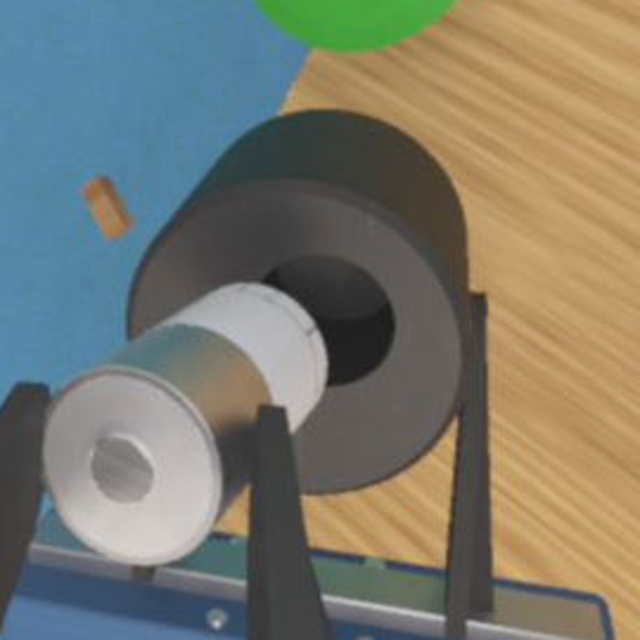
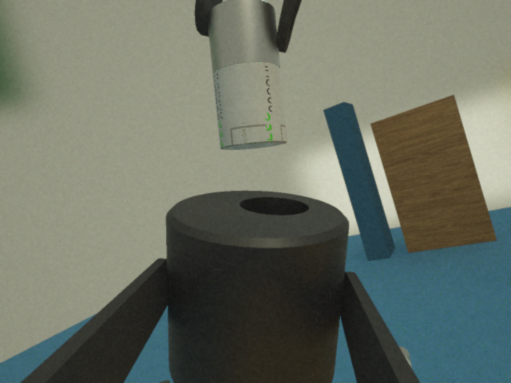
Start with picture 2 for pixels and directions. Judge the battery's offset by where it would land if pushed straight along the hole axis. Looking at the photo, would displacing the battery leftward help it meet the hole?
No
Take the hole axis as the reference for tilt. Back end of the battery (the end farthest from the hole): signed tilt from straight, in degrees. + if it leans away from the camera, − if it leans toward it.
9.5°
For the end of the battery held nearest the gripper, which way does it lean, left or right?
left
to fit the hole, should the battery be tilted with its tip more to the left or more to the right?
left
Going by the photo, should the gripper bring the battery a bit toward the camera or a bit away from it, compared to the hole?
A bit toward the camera, 3 mm.
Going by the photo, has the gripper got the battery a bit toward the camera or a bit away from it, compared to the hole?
A bit away from the camera, 3 mm.
